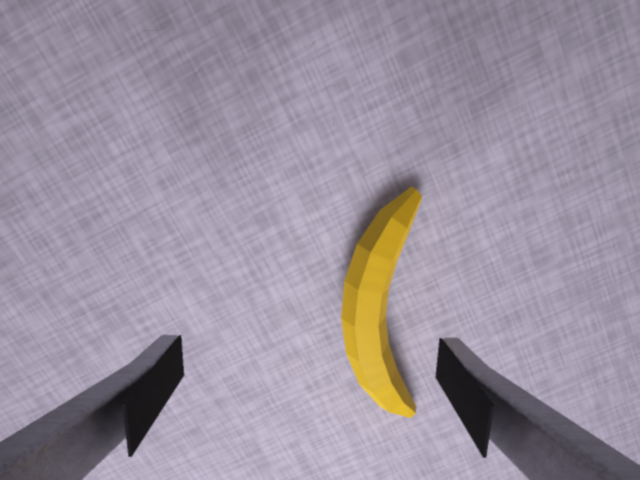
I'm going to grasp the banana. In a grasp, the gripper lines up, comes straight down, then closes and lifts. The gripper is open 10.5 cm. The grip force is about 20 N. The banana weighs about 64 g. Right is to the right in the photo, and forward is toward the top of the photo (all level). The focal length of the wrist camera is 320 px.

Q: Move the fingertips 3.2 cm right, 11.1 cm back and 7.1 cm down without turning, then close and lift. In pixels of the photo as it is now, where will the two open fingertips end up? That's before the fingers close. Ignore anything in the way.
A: (283, 442) and (431, 442)

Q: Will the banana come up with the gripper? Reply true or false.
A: false
